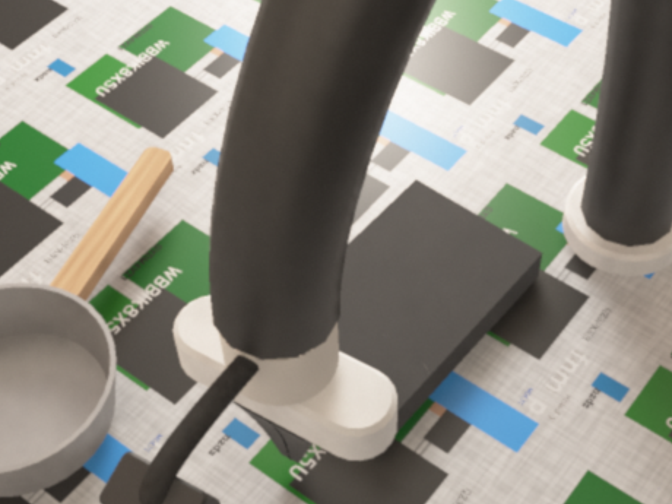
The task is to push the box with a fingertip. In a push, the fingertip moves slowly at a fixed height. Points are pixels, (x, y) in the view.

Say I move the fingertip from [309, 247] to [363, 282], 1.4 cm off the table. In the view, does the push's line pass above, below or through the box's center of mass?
Through it

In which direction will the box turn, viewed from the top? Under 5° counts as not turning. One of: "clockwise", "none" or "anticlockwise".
none
